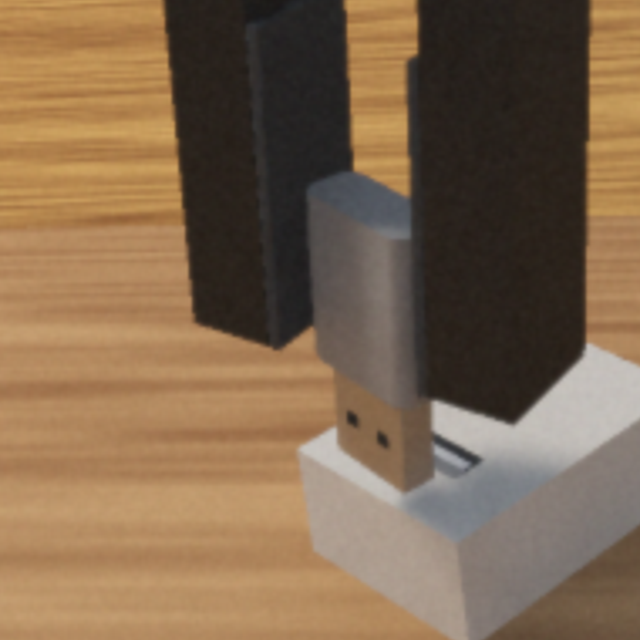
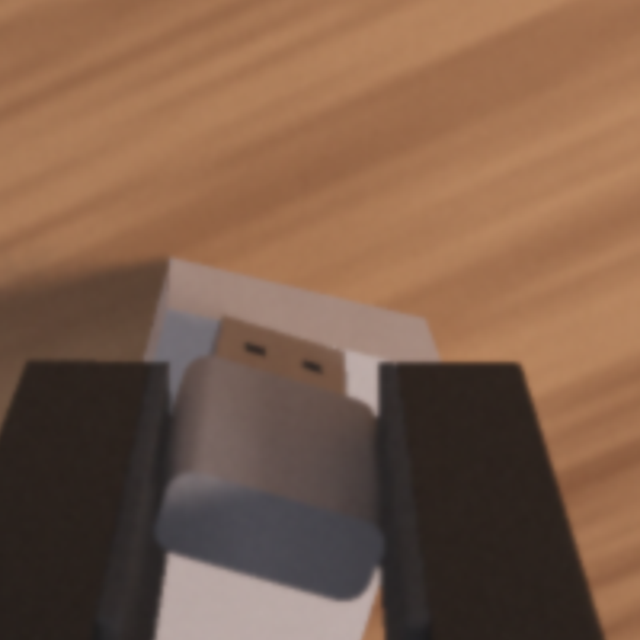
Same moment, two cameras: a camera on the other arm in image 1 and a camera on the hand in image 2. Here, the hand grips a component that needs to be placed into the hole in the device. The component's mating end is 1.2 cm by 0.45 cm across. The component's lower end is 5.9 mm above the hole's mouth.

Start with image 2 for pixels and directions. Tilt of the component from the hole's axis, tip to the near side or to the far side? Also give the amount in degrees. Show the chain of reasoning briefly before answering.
If it were straight, the component would be seen about 22° from end-on
It's seen about 24° from end-on
Its tail end leans 24 - 22 = 2° to the far side, so its tip points to the near side
So: 2 degrees to the near side

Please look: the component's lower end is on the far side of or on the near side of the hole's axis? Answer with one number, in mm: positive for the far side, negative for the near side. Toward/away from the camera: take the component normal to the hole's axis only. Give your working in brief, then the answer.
Image 2: tip at (276, 353), hole at (289, 438)
Image 1: tip at (385, 464), hole at (433, 449)
Let g be the gap along the axis, d the offset away from image 2's camera, and s the offset to the right in image 2
s ≈ -0.2 mm
In image 2 it looks -7.8 mm out along the axis: 0.42 g + 0.91 d = -7.8
In image 1 it looks -0.9 mm out along the axis: 0.82 g + 0.5 d + 0.29 s = -0.9
Solving: g = 5.8 mm, d = -11.3 mm
So: -11.3

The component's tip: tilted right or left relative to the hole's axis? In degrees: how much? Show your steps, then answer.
Tip at (276, 353)
30 mm back along its center line: (270, 520)
If it were straight, that would be at (294, 504)
The difference has a component of 26.0 px left
At about 13.42 px/mm, that's 26.0 / 13.42 = 1.9 mm
Its tail end leans asin(1.9 / 30) = 4° that way, so its tip points right
So: 4 degrees right

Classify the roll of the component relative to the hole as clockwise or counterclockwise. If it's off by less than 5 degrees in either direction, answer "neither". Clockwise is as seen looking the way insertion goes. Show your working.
Across its tip, its midline runs from (214, 334) to (338, 371)
Matched to the hole, that would run from (214, 337) to (339, 369)
So it's rolled about 3° clockwise
So: neither

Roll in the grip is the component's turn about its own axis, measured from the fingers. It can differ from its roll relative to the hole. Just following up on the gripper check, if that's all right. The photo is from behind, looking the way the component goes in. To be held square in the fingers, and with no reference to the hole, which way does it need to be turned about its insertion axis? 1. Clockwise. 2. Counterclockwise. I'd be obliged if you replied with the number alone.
2

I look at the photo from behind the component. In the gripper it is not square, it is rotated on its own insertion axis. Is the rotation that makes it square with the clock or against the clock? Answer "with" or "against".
against

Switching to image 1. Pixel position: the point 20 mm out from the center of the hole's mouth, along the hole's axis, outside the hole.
(416, 304)

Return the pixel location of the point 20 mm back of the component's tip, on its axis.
(379, 309)

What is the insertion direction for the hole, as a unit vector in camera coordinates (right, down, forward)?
[0.07, 0.89, 0.45]

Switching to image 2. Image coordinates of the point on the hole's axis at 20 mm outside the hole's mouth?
(301, 536)

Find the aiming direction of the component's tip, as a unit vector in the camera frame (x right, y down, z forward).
[0.01, -0.32, 0.95]

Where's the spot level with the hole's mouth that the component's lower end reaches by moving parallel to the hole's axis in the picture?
(274, 330)

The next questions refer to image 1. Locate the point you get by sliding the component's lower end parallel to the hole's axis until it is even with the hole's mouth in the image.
(391, 507)
